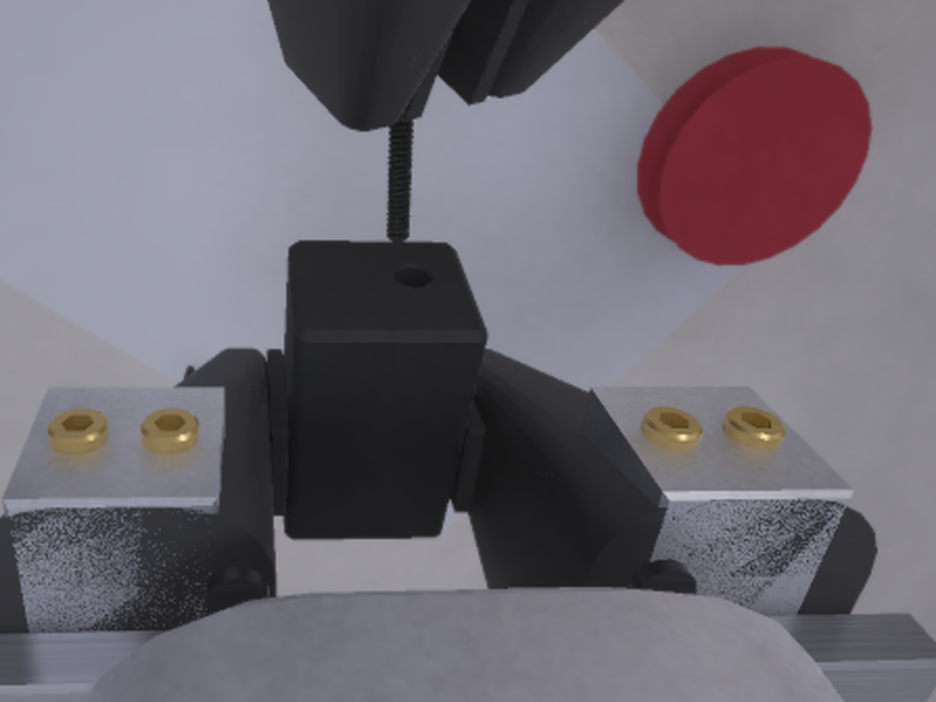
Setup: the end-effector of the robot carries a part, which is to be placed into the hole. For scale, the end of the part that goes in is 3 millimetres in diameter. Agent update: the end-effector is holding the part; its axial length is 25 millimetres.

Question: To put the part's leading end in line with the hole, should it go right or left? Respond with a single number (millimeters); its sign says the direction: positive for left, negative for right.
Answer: -2.5

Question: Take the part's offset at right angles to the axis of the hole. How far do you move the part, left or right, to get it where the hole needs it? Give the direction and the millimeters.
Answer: 2.5 mm right

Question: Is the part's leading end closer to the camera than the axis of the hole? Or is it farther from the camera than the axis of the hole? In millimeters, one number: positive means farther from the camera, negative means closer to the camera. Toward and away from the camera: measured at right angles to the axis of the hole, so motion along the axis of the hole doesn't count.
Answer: 5.5

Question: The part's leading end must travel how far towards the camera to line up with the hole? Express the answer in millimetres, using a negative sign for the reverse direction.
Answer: 5.5

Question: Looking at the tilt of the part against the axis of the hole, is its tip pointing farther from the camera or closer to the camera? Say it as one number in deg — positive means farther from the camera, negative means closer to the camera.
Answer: -0.4
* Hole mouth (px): (412, 275)
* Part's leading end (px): (397, 236)
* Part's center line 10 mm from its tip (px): (400, 164)
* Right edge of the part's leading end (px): (409, 237)
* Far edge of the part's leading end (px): (398, 230)
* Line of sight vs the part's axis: 59.8°
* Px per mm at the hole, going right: 8.1
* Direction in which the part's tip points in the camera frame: [0.04, 0.82, 0.58]
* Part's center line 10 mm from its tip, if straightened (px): (407, 165)
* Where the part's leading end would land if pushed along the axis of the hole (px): (396, 249)
